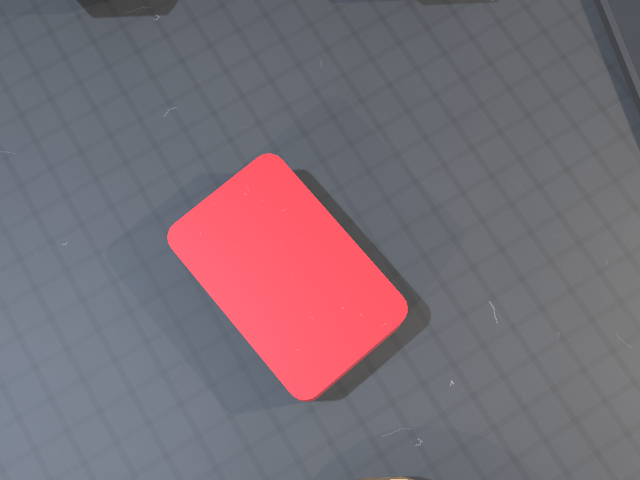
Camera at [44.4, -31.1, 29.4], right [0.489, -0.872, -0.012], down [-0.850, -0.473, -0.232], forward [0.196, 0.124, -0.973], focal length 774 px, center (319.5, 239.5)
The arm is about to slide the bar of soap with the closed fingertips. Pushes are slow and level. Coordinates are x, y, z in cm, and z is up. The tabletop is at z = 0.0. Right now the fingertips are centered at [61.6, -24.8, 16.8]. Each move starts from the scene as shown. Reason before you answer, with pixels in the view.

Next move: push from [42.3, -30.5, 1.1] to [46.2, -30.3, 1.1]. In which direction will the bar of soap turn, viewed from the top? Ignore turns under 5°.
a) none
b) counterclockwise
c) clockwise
Center of mass: [287, 278]
Path: [285, 467] to [334, 368]
Looking along the push, its line passes 3.0 cm right of the center of mass.
Pushing on the right turns it counterclockwise.
Answer: b

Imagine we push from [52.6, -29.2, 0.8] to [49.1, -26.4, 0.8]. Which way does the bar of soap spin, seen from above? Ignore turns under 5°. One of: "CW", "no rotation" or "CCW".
Center of mass: [287, 278]
Path: [390, 206] to [281, 251]
Looking along the push, its line passes 1.1 cm right of the center of mass.
Pushing on the right turns it counterclockwise.
Answer: CCW
